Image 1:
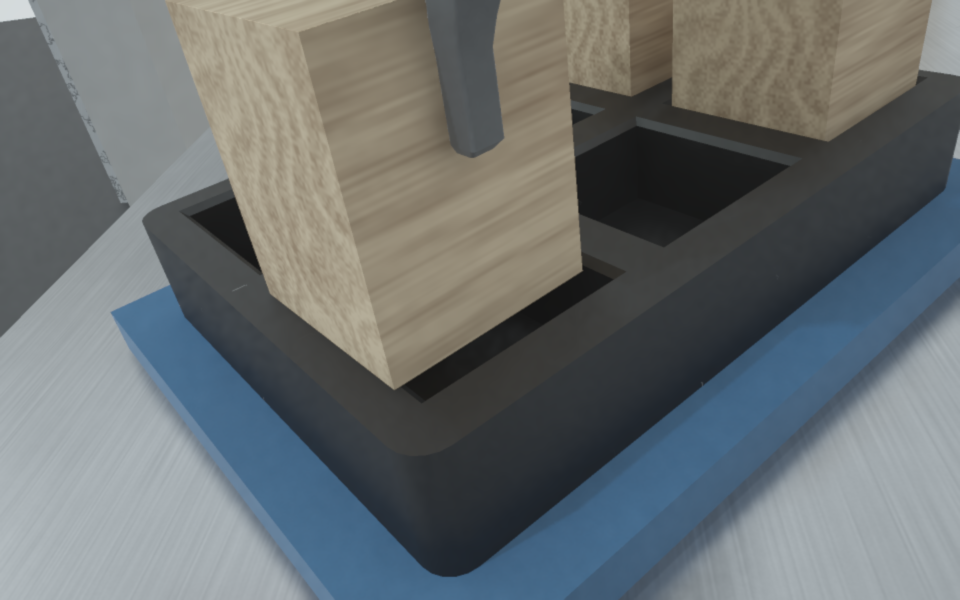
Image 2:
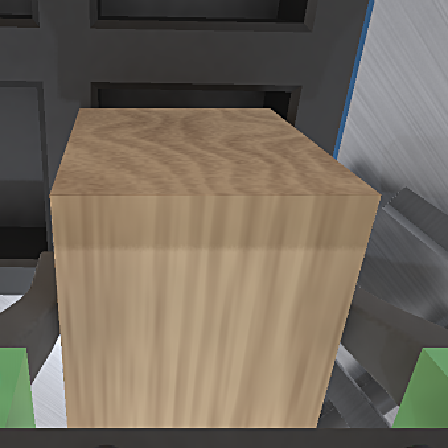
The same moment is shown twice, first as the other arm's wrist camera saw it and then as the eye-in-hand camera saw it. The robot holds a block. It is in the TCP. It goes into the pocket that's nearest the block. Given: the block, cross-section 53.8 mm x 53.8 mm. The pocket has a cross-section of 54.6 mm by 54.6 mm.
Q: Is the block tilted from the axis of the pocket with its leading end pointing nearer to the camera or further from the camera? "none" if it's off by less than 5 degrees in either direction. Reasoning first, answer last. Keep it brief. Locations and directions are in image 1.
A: If it were straight, the block would be seen about 58° from end-on
It's seen about 58° from end-on
Its tail end leans 58 - 58 = 0°
Answer: none
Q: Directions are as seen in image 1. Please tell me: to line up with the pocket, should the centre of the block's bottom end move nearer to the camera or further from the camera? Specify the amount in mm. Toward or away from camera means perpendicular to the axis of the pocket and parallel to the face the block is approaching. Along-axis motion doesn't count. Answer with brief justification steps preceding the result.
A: Image 1: leading end at (421, 282), pocket at (448, 283)
Image 2: leading end at (170, 198), pocket at (187, 185)
Let g be the gap along the axis, d the offset away from image 1's camera, and s the offset to the right in image 1
s ≈ -6.3 mm
In image 1 it looks 1.3 mm out along the axis: 0.84 g + 0.54 d + 0.01 s = 1.3
In image 2 it looks 1.9 mm out along the axis: 0.35 g - 0.75 d - 0.56 s = 1.9
Solving: g = 0.2 mm, d = 2.3 mm
Answer: 2.3 mm nearer
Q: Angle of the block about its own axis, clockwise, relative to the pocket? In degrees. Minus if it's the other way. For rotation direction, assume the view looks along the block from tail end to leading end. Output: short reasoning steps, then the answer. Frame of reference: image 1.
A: Across its leading end, its midline runs from (325, 336) to (504, 236)
Matched to the pocket, that would run from (324, 336) to (505, 236)
So it's rolled about 1° anticlockwise
Answer: -1
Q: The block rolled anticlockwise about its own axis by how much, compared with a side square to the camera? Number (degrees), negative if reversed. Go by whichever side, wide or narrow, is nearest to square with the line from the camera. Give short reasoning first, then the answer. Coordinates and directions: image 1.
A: Across its leading end, its midline runs from (325, 336) to (504, 236)
Square to the camera, that would run from (309, 306) to (531, 259)
So it's rolled about 30° anticlockwise
Answer: 30
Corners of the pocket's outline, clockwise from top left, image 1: (293, 293), (465, 206), (614, 272), (423, 393)
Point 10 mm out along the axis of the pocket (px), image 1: (441, 246)
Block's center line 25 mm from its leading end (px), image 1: (401, 188)
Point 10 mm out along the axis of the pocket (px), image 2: (191, 197)
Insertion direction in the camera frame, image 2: [0.00, -0.50, 0.86]
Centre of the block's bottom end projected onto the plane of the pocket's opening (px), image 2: (170, 198)
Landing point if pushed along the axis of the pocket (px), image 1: (421, 283)
